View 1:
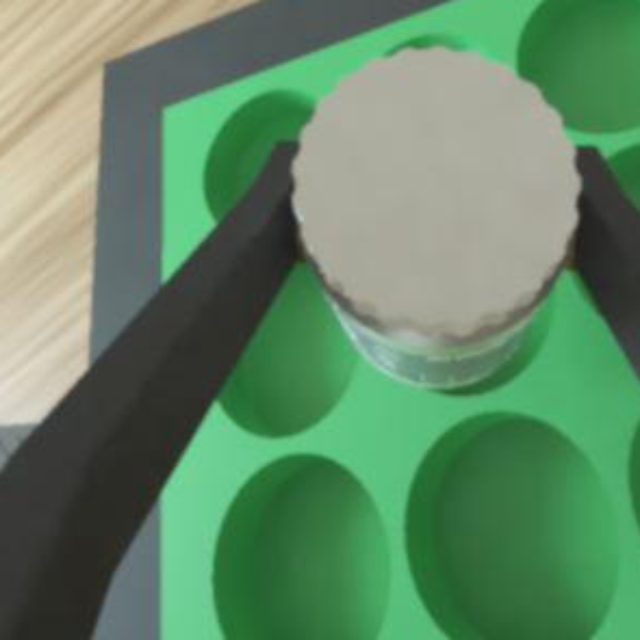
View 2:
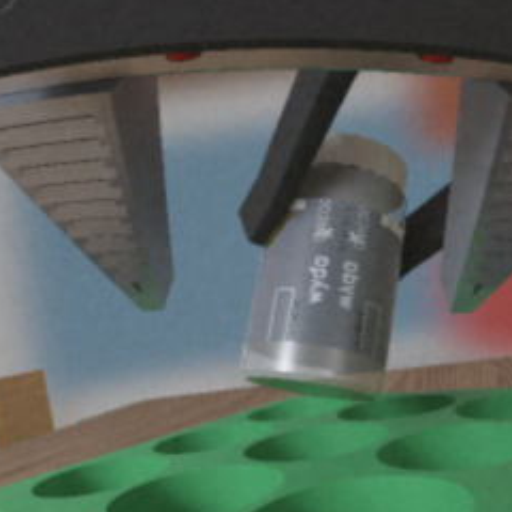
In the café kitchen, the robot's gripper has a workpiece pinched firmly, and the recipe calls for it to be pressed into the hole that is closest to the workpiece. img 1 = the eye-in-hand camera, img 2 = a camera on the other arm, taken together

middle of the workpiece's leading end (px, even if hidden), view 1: (434,281)
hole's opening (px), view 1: (460,292)
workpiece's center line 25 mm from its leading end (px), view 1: (434,259)
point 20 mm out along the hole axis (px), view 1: (431,275)
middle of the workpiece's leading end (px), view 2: (310,389)
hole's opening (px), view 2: (315,440)
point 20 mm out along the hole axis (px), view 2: (307,384)
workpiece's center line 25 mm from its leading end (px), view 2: (321,318)
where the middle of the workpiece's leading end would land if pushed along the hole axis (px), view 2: (318,441)
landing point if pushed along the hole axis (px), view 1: (460,296)

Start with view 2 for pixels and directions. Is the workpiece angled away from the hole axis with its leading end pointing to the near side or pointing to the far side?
near side

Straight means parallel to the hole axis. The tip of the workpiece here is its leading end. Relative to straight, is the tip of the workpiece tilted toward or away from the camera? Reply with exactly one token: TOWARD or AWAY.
TOWARD

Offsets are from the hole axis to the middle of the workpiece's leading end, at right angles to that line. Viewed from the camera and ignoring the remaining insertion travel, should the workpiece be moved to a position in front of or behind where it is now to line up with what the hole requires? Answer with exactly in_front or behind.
behind

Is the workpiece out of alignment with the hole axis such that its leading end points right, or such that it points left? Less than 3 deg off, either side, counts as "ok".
left

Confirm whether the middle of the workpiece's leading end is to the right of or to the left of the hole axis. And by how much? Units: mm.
0.7 mm right
